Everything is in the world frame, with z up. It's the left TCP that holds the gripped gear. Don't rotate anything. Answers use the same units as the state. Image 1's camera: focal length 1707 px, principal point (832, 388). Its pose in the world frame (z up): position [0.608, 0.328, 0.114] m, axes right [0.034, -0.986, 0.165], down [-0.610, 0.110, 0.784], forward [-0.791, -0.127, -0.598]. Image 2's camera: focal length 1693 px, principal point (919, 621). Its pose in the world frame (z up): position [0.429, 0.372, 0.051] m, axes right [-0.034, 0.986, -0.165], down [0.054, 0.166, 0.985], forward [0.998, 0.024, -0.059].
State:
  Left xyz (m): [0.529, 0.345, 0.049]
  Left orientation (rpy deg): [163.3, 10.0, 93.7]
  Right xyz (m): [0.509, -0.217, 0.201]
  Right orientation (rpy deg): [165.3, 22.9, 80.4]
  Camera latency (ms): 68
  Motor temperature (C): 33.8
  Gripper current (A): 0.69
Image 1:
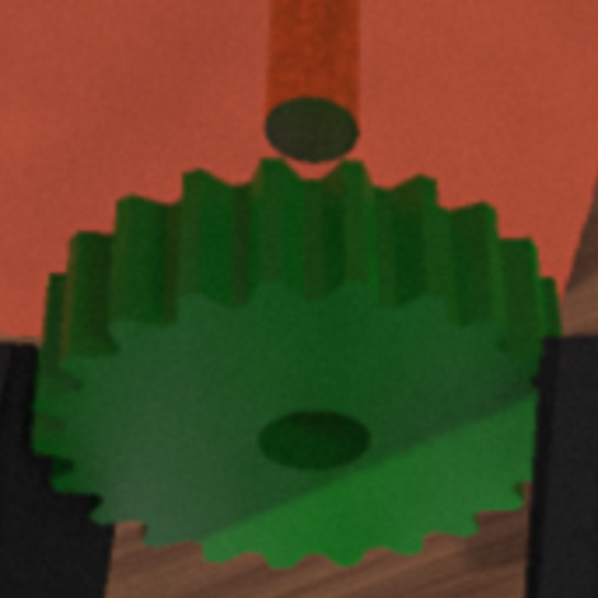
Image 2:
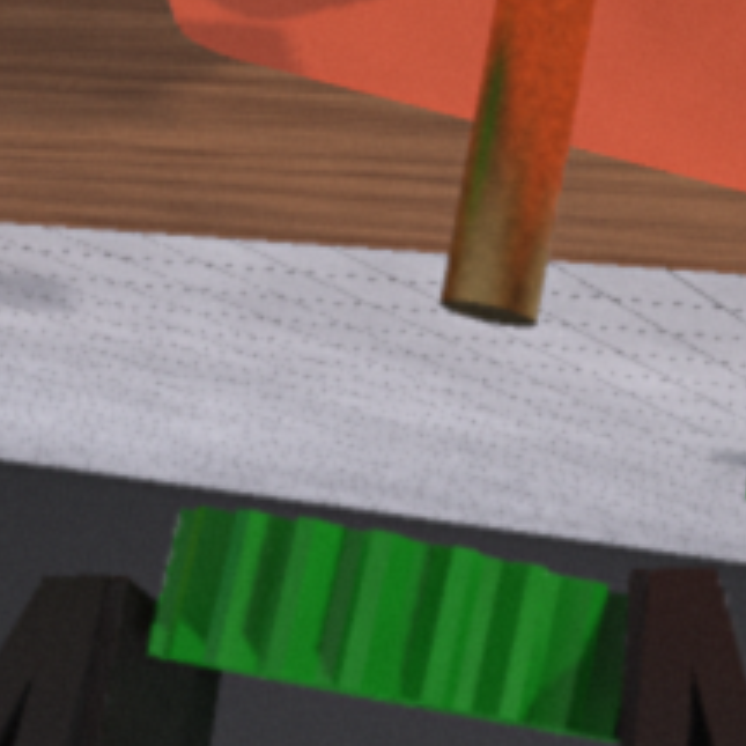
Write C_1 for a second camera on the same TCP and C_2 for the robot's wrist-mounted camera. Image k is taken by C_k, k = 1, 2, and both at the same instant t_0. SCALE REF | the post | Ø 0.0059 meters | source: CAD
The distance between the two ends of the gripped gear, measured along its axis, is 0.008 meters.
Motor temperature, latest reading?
33.8 C
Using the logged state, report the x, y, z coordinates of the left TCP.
[0.529, 0.345, 0.049]
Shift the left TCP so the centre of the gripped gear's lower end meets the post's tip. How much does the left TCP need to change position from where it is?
[0.001, 0.000, -0.016]
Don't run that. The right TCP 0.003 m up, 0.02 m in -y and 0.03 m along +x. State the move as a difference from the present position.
[0.030, -0.020, 0.003]
